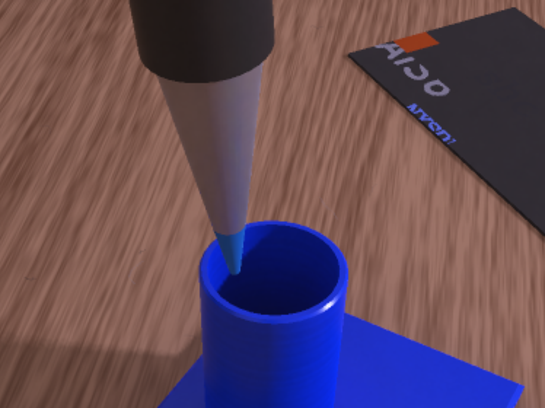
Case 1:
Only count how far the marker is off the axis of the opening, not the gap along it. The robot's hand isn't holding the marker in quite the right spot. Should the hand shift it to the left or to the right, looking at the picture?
It should shift it to the right.
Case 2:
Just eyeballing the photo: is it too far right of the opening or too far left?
It's too far left.
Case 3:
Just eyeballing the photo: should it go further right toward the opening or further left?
It should go further right.
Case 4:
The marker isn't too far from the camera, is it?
No, it isn't.
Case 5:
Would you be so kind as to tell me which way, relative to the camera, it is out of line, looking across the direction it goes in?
Toward the camera
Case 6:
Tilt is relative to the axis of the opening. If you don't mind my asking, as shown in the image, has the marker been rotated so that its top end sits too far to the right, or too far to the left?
Its top end sits 4.6° too far to the left.
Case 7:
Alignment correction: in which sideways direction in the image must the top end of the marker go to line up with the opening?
Right
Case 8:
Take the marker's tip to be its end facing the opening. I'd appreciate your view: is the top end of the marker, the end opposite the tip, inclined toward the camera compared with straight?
Yes
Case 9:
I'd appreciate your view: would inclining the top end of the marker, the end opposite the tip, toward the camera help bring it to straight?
No
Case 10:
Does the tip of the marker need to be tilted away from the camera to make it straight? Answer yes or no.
no
